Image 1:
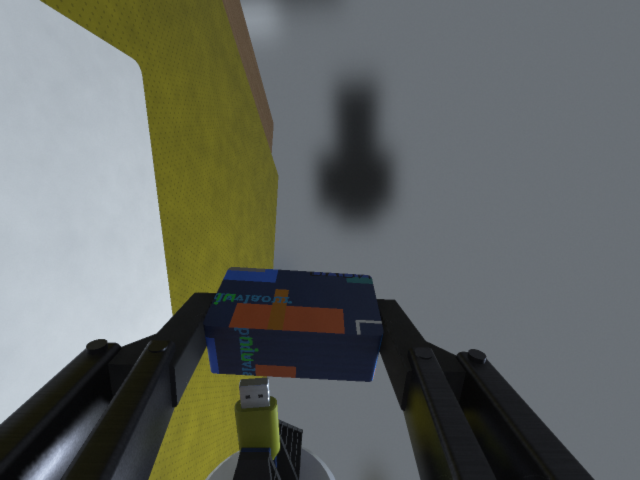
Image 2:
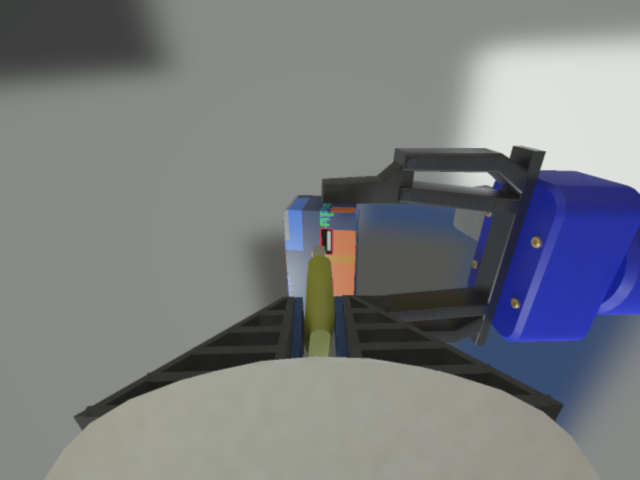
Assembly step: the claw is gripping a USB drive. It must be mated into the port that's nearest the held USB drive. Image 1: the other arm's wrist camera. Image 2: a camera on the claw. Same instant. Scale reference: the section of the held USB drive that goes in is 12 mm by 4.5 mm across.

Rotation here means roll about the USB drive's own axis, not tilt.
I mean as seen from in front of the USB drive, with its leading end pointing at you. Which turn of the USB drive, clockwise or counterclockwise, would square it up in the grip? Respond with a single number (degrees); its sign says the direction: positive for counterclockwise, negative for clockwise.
-6
